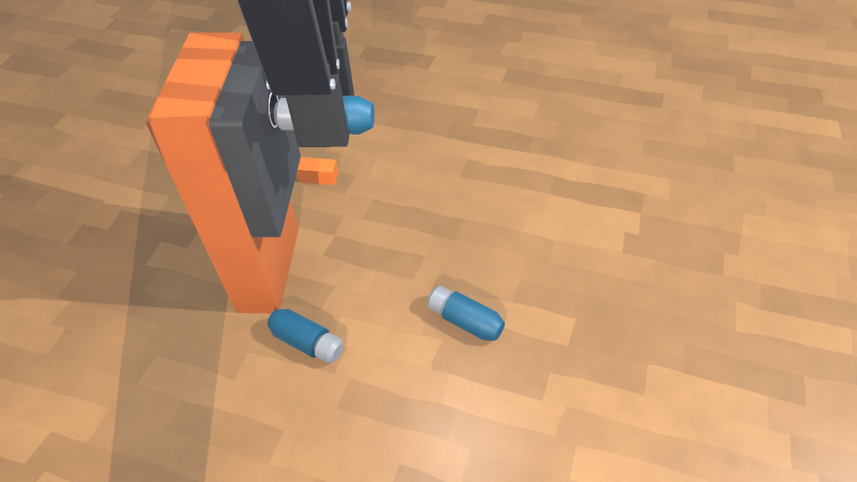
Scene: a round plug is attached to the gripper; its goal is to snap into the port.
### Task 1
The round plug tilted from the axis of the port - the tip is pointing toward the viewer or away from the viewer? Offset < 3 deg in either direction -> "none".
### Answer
none
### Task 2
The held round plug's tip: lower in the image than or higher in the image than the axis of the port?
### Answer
lower
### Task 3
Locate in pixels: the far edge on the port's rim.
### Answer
(278, 109)
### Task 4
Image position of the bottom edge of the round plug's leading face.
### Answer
(277, 125)
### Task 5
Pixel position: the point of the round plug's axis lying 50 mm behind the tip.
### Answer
(369, 115)
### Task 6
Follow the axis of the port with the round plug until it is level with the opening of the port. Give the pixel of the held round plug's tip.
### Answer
(272, 113)
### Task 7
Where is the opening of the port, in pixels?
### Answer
(274, 109)
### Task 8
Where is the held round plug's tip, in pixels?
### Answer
(277, 113)
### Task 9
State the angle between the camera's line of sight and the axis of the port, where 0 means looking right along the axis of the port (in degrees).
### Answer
73.5 deg
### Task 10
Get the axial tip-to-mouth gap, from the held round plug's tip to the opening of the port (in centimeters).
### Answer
0.28 cm
